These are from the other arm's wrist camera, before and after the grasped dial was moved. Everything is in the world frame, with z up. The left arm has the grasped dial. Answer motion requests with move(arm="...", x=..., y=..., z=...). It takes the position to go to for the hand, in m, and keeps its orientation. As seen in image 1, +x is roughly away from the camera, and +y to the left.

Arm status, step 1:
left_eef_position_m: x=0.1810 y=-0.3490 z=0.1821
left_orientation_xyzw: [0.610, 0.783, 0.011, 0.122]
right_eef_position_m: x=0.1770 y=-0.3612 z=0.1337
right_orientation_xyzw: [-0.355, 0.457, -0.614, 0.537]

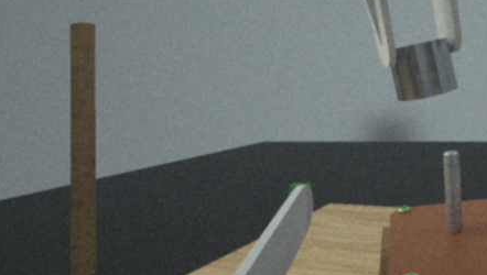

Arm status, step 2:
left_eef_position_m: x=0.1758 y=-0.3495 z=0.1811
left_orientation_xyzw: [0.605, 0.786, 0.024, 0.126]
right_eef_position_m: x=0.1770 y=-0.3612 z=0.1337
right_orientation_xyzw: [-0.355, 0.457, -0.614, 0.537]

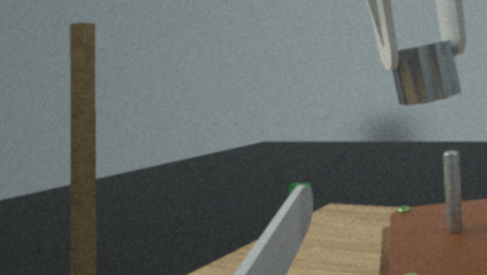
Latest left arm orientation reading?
[0.605, 0.786, 0.024, 0.126]
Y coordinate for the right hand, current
-0.3612 m
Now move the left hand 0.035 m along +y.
move(arm="left", x=0.1758, y=-0.3145, z=0.1811)
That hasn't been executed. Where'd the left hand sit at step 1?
x=0.1810 y=-0.3490 z=0.1821
